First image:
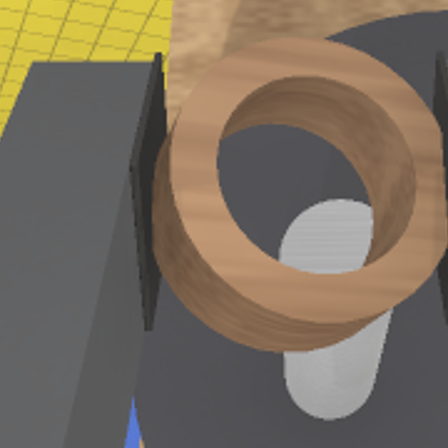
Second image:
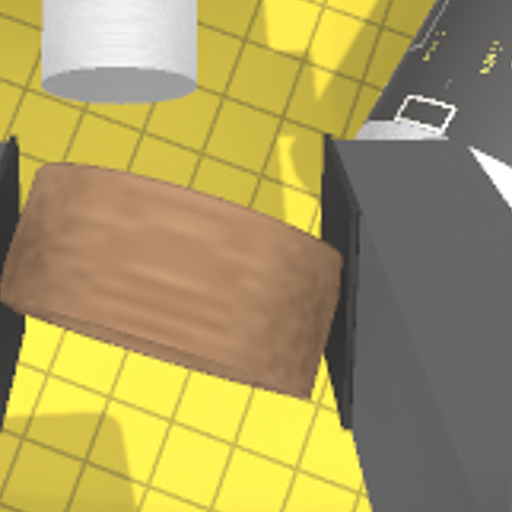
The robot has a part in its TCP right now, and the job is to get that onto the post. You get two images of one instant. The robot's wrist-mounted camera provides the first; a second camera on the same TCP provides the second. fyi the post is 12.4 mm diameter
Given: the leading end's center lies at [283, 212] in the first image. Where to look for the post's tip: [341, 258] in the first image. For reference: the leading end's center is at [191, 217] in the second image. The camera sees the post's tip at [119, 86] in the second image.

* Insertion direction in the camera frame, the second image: [-0.01, -0.97, 0.23]

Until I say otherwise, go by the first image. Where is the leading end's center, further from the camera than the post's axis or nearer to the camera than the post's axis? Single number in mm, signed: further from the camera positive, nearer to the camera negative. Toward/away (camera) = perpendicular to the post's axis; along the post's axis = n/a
0.7

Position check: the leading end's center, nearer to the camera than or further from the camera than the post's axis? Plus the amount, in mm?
Further, 0.7 mm
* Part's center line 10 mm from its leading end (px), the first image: [317, 173]
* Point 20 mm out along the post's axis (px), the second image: [118, 341]
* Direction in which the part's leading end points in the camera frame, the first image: [-0.35, 0.49, 0.80]

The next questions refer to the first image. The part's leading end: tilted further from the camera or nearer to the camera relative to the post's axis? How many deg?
Further, 1°

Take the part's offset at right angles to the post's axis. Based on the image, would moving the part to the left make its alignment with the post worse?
Yes

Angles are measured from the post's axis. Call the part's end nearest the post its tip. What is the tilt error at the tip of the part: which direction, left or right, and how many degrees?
Left, 17°
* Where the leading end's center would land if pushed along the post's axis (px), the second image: [190, 89]
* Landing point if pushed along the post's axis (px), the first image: [284, 249]
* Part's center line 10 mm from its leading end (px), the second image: [153, 341]
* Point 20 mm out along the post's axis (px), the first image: [349, 180]

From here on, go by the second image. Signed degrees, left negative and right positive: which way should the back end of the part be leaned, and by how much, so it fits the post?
+17°
